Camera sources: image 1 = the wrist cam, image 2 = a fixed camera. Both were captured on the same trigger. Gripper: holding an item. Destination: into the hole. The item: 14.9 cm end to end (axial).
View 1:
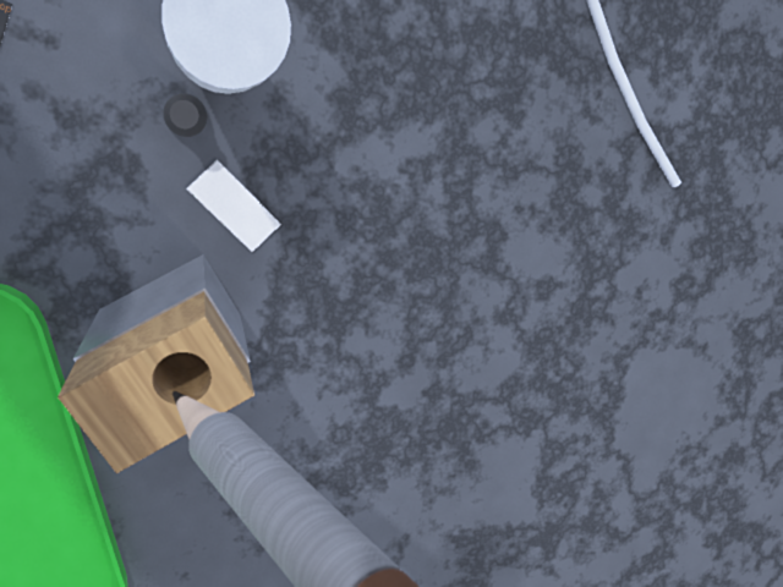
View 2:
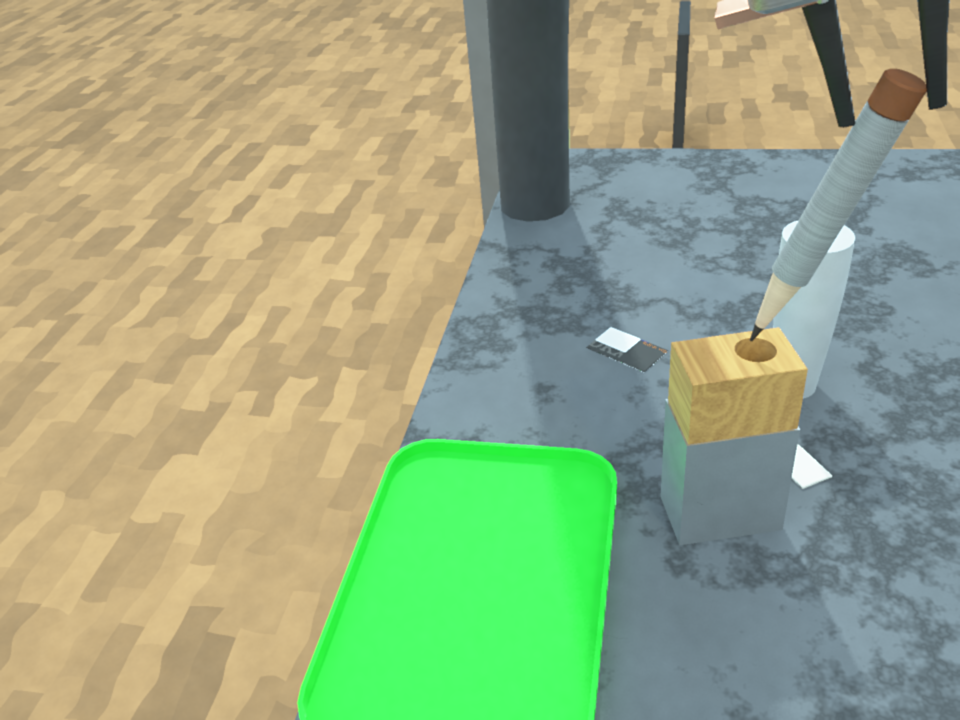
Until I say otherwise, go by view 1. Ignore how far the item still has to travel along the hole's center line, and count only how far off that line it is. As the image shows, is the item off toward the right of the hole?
No
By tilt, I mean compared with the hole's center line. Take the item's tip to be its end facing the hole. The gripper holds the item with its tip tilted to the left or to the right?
The tip is tilted to the left.
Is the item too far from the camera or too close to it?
Too far from the camera, by 3 mm.
